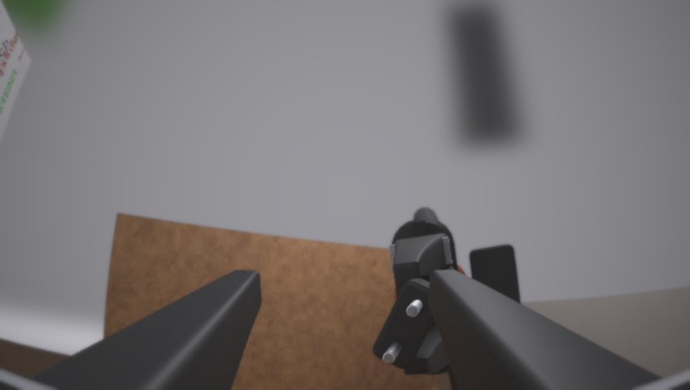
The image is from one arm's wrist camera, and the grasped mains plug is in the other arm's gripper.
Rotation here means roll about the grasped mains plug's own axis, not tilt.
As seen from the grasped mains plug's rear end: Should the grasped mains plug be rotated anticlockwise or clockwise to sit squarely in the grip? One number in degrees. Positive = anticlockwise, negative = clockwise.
-31.8
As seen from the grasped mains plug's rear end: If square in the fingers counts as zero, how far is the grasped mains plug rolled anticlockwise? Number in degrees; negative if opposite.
31.8
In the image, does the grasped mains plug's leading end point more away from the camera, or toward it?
Toward
